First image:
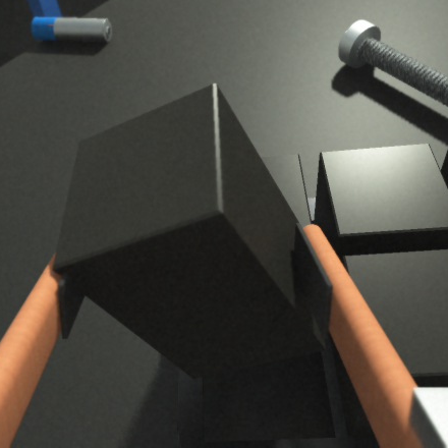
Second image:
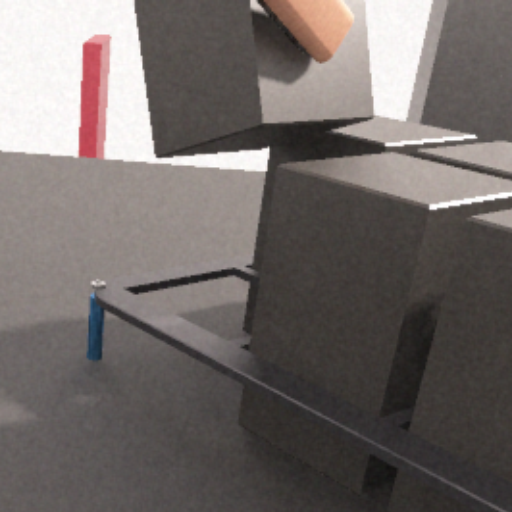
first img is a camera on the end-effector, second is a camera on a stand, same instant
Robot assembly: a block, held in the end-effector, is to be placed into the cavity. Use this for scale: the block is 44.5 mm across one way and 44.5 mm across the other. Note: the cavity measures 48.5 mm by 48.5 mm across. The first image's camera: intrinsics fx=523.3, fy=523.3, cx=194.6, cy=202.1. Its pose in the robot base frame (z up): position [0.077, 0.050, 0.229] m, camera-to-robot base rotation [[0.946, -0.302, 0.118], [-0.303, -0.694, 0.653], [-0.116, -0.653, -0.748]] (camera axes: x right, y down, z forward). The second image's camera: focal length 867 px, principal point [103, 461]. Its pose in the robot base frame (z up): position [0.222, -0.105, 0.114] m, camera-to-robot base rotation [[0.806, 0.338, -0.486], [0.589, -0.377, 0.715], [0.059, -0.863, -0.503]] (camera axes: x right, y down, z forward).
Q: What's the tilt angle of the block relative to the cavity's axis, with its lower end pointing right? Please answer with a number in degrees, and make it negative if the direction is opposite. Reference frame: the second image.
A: +15
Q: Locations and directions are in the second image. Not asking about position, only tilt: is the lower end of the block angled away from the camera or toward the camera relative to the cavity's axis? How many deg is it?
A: toward, 15 deg
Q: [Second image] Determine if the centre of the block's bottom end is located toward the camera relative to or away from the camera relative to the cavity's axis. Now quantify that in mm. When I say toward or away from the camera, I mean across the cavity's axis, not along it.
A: away, 5.9 mm
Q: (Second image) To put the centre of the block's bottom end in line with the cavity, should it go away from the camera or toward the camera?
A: toward
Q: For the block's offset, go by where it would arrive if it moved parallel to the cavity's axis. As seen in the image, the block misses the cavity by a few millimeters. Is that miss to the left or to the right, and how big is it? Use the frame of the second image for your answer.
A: To the right, 2.4 mm
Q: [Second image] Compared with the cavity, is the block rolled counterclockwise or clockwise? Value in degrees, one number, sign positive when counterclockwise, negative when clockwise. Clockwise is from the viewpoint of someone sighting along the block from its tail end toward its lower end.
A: 0
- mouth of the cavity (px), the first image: [263, 376]
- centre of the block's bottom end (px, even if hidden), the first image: [252, 303]
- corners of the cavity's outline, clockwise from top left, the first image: [202, 324], [315, 318], [335, 437], [203, 442]
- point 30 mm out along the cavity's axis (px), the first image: [261, 341]
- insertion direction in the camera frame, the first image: [0.12, 0.65, 0.75]
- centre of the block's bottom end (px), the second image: [262, 139]
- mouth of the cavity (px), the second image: [231, 300]
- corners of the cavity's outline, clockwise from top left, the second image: [122, 288], [234, 267], [343, 312], [227, 341]
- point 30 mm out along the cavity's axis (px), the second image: [245, 202]
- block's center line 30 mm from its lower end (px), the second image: [250, 28]
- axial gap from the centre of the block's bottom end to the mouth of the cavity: 46.9 mm
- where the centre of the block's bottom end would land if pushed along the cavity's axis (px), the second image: [239, 295]
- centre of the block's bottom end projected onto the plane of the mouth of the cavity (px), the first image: [256, 362]
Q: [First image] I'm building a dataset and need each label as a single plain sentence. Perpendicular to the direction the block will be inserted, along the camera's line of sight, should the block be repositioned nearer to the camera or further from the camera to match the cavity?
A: It should be repositioned nearer to the camera.
